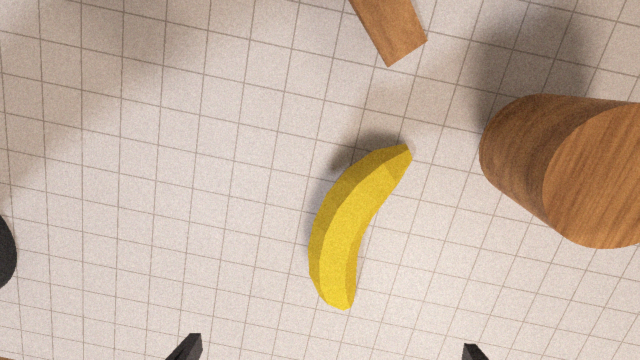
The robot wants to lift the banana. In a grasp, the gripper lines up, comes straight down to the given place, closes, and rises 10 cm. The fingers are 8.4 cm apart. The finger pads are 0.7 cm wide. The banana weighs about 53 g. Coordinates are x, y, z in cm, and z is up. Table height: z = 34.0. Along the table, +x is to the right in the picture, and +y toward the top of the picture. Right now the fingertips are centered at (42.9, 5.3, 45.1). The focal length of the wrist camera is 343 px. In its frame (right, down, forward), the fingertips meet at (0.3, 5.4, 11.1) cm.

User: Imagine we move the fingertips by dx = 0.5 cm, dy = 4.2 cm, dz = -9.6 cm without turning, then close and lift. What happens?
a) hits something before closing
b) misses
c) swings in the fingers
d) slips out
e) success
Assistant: d

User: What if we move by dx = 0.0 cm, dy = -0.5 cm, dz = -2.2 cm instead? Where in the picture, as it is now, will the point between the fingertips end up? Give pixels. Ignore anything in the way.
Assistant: (331, 314)

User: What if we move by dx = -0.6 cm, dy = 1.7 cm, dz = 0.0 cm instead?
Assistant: (312, 302)

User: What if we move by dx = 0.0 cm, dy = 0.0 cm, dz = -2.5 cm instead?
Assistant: (331, 298)

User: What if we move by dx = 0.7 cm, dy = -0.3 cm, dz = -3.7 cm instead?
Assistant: (347, 286)

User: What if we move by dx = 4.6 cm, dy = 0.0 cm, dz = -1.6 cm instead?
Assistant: (458, 317)
